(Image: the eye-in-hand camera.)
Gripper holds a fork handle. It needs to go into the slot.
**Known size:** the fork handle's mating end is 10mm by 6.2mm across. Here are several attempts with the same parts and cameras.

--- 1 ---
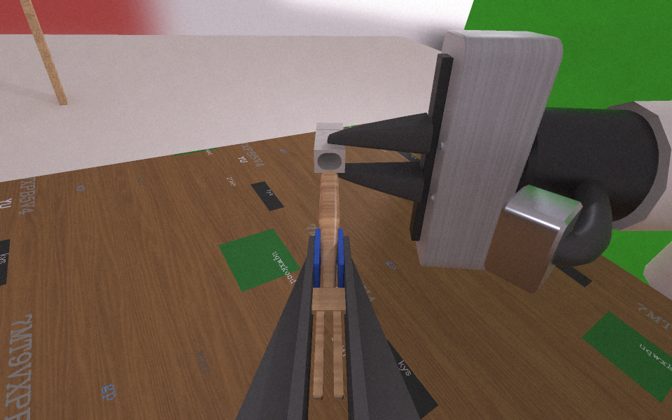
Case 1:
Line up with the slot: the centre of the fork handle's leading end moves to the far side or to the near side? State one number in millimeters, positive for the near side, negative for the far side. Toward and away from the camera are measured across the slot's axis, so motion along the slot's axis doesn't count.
0
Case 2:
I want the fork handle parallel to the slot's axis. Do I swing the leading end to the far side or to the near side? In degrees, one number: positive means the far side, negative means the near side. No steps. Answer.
0
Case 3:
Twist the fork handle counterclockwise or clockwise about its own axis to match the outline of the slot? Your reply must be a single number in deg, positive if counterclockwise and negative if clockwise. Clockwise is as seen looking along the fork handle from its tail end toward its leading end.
0
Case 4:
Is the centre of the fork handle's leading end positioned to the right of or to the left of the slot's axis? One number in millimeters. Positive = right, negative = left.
0

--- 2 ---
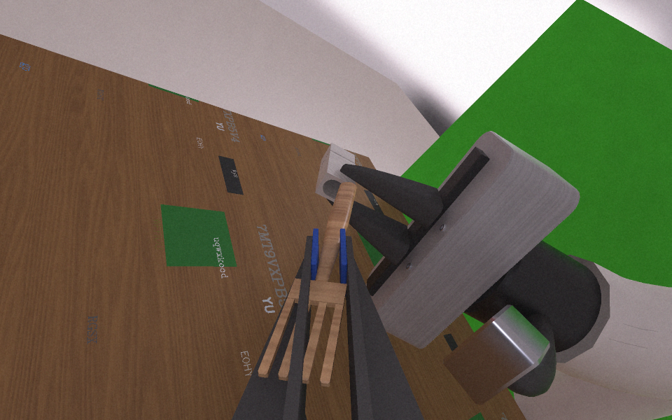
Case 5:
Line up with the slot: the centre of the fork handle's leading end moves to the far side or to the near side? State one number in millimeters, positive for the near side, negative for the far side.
-5
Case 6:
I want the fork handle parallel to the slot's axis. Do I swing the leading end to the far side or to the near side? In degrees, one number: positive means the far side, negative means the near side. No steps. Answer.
-4
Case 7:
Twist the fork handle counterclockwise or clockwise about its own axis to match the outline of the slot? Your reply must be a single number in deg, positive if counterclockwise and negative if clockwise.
-28
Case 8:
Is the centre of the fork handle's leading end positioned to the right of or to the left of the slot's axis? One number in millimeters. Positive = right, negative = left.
8

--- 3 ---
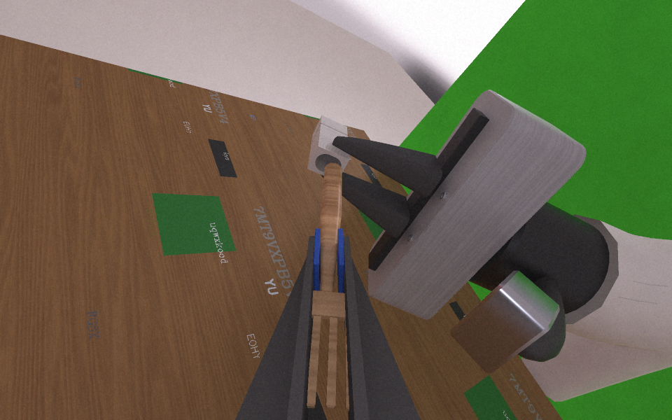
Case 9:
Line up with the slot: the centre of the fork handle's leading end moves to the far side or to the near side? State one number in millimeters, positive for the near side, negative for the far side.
0
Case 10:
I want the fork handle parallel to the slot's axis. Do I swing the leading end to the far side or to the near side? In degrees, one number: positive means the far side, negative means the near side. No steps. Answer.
3
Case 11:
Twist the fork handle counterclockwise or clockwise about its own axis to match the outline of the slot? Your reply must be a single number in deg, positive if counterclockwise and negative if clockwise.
-19
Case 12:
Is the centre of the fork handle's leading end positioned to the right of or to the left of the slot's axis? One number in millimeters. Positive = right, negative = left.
3

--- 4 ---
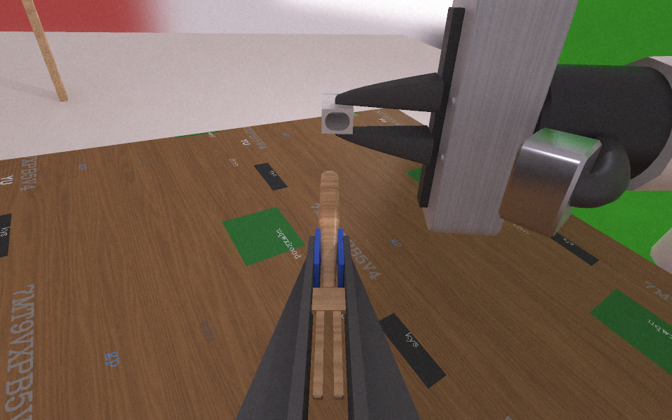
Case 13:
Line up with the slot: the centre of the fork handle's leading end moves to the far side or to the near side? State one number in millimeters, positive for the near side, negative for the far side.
22
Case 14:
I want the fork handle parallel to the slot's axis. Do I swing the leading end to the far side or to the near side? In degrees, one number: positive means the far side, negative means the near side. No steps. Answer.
0
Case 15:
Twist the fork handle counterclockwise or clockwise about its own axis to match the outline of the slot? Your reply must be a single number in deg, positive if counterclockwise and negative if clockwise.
0
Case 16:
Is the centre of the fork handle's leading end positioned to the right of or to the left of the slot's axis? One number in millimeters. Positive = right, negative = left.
-5

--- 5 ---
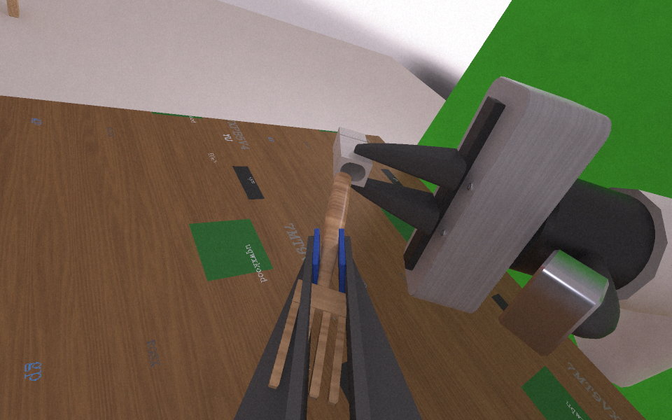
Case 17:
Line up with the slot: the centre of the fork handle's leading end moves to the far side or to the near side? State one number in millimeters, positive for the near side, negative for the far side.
-1
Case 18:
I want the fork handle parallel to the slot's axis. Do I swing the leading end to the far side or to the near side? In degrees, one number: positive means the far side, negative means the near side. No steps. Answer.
-1
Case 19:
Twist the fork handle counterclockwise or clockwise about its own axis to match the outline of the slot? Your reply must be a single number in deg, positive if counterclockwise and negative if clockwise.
1
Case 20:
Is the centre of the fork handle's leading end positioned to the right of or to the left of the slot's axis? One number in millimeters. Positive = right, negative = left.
-6

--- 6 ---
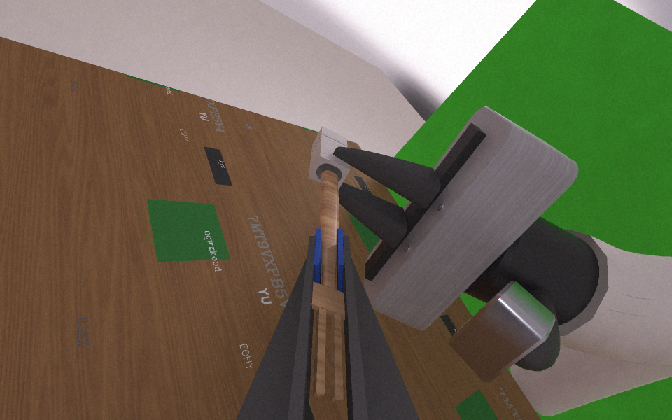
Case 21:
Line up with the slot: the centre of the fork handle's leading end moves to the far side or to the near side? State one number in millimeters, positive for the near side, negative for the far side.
0
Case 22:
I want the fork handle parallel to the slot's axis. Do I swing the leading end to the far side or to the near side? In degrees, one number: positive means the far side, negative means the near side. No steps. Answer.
0
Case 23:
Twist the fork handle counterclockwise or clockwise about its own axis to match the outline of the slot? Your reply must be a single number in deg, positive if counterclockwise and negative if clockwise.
0
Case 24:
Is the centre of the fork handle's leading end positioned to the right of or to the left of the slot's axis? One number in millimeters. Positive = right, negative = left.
0
